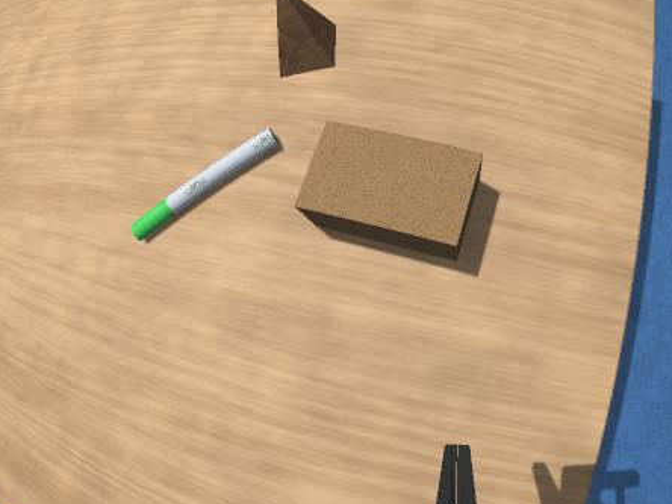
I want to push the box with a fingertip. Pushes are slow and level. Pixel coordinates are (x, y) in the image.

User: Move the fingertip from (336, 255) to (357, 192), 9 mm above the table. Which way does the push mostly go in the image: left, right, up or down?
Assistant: up

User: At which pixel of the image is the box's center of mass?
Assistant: (392, 190)

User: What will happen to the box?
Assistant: It slides, and turns clockwise by about 20° (seen from above).
